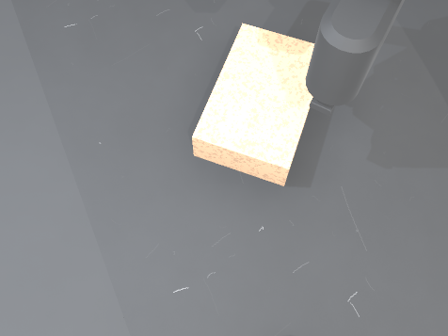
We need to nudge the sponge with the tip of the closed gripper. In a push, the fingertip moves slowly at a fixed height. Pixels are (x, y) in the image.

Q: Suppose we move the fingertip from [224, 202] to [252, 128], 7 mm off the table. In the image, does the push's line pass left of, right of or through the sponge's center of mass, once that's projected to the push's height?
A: Through it

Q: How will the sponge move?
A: It slides along with almost no turn.
